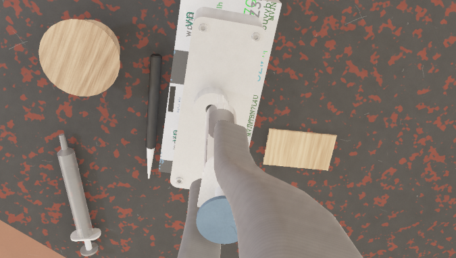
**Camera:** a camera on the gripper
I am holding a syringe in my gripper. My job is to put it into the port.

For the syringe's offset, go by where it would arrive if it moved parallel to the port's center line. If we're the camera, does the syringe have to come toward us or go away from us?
away from us
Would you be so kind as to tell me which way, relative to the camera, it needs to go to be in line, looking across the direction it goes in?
Away from the camera
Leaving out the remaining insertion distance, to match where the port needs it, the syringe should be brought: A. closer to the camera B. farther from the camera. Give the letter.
B
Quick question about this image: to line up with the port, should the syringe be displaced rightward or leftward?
It should be displaced leftward.
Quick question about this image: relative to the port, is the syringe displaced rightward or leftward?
It's displaced rightward.
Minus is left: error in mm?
5 mm
